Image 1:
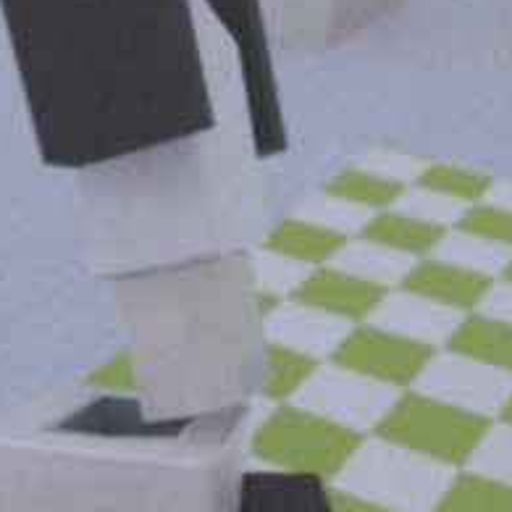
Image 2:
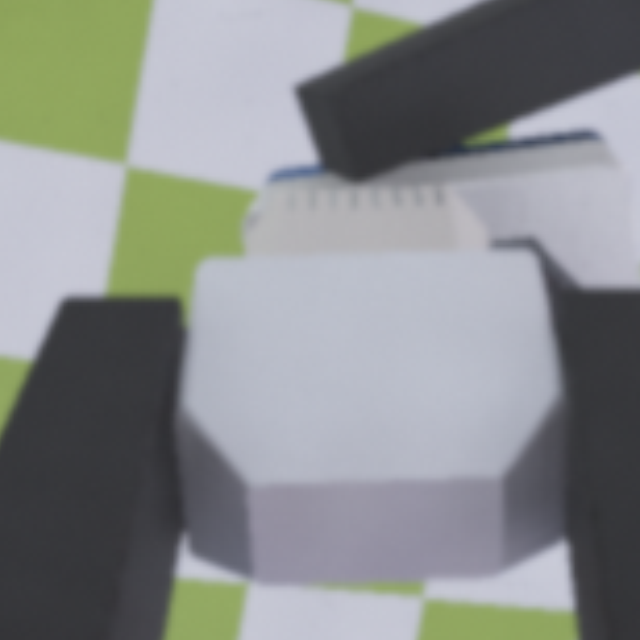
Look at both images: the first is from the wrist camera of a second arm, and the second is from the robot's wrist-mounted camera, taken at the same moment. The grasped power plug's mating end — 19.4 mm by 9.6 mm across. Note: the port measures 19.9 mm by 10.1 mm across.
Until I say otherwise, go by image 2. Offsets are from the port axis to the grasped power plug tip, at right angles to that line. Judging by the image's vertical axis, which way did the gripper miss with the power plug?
Up

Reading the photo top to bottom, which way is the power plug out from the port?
Toward the top

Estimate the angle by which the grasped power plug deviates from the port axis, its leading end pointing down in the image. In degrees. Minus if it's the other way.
-15.2

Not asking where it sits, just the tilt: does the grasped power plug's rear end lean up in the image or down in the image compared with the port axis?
Down

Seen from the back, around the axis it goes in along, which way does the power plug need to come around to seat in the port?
Counterclockwise

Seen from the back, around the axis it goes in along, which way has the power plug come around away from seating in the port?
Clockwise

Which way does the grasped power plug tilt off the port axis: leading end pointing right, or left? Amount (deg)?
Left, 2.5°

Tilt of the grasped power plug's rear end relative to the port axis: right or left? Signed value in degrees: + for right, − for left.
2.5
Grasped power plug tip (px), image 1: (215, 398)
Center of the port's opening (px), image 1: (127, 417)
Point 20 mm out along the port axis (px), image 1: (140, 212)
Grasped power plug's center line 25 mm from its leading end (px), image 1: (168, 153)
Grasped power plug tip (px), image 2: (366, 240)
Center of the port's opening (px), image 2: (451, 319)
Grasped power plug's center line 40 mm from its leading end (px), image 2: (376, 523)
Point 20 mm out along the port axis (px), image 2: (456, 383)
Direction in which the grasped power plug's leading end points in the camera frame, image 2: [-0.05, -0.50, 0.87]
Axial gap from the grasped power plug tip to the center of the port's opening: 2 mm
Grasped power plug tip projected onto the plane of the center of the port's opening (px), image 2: (367, 236)
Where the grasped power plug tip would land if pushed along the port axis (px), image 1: (213, 414)

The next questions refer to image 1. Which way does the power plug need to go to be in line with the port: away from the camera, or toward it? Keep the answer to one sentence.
It needs to go toward the camera.

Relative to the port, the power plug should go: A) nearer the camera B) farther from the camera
A
